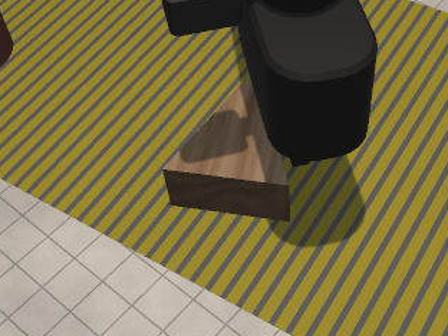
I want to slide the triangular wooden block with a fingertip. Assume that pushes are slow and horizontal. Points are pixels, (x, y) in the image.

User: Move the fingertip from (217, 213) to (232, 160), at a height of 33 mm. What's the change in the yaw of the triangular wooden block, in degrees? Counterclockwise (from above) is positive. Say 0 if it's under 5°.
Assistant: 0
